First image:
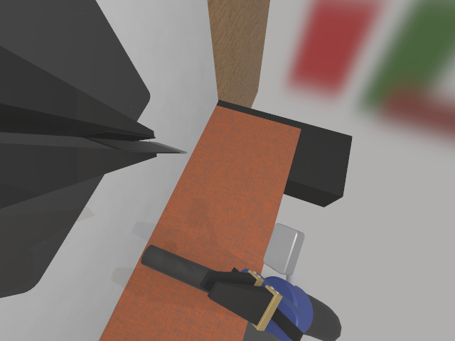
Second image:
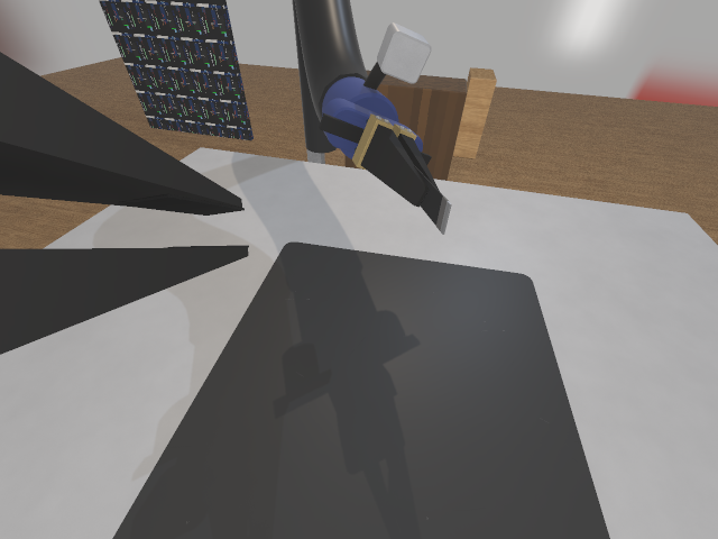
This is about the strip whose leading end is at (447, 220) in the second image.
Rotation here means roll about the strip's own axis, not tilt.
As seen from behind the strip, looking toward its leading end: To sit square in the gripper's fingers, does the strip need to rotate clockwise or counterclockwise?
counterclockwise
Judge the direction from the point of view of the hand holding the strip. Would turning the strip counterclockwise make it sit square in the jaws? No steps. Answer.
yes
